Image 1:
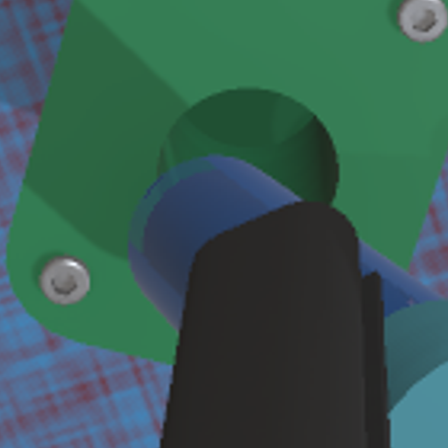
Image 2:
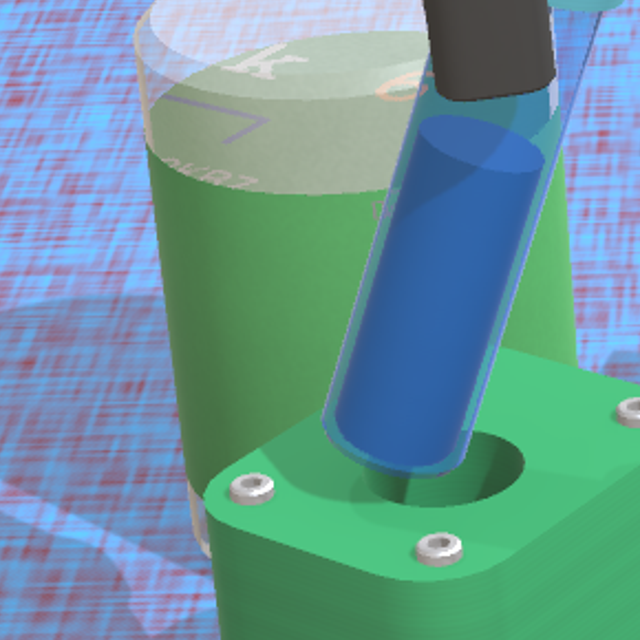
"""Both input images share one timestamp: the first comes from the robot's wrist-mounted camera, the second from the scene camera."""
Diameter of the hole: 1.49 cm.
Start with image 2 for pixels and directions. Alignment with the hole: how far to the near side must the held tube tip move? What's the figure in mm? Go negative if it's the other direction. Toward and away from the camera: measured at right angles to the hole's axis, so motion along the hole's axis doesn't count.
-1.9

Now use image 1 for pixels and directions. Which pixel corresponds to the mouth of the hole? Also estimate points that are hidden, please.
(248, 173)

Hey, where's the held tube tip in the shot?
(206, 235)

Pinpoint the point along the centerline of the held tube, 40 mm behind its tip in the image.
(392, 400)

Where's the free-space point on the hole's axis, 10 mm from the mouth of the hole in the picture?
(247, 224)

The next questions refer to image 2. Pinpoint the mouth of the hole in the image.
(443, 467)

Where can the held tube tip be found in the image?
(390, 445)

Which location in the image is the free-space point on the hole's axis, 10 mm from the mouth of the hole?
(434, 370)

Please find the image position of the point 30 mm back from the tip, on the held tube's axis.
(480, 147)

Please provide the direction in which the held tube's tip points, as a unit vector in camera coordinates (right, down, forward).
[-0.26, 0.88, 0.40]

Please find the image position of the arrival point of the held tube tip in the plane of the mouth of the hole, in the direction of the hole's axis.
(393, 482)

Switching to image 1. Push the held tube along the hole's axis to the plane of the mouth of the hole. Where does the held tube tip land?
(207, 215)

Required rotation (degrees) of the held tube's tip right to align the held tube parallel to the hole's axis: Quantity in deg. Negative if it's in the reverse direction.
17

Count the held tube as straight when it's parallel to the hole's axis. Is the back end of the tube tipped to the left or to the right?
right
